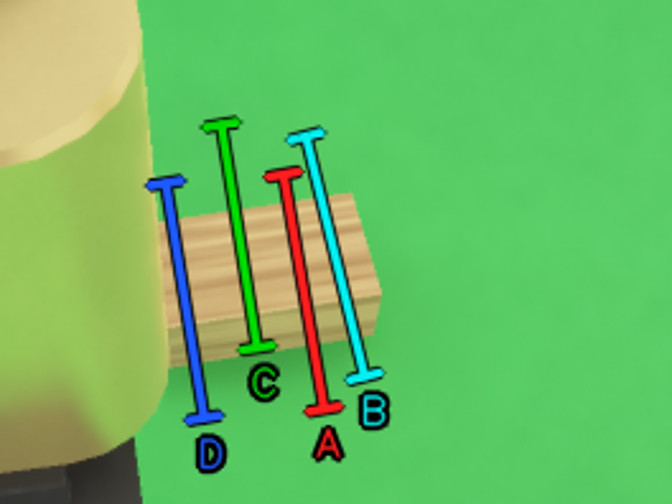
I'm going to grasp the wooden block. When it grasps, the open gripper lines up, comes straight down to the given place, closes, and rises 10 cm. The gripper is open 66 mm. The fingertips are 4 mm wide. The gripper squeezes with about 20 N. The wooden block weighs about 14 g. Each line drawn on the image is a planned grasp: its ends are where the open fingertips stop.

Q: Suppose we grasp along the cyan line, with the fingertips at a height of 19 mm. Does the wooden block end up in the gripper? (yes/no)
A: no
